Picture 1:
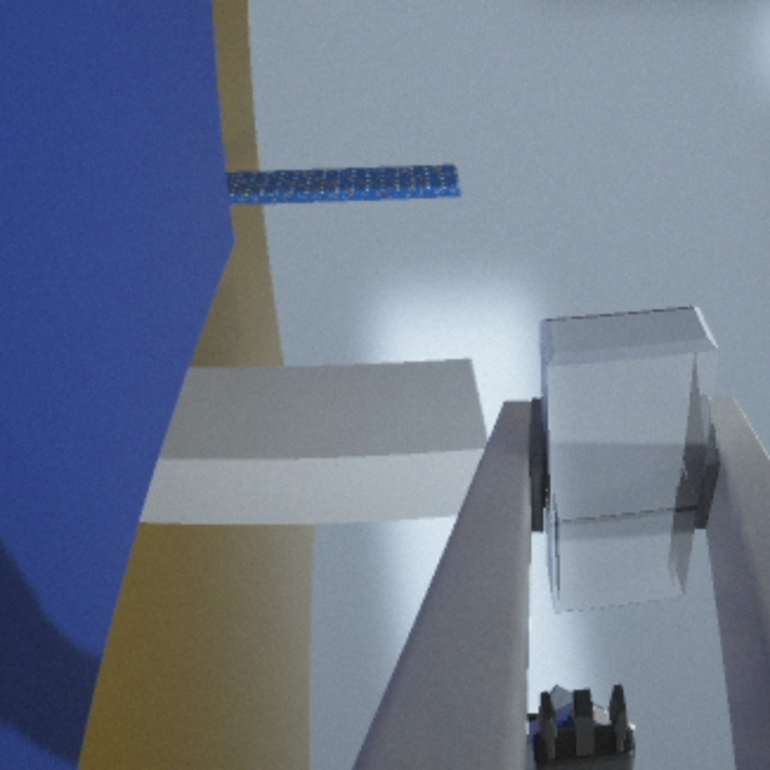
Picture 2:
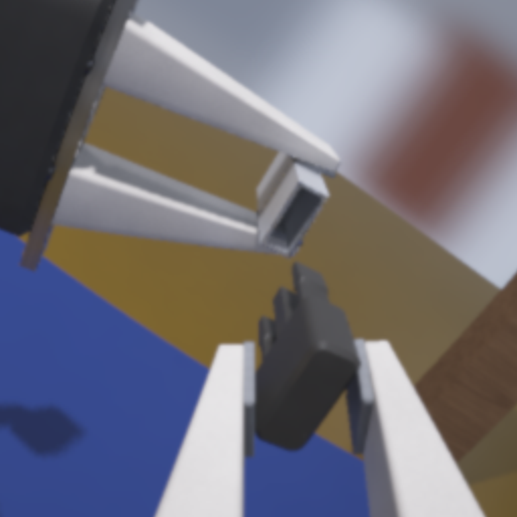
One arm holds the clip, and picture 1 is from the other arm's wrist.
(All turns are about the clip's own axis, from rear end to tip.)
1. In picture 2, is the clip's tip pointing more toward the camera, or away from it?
Away
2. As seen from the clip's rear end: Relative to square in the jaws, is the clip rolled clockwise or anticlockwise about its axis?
Clockwise
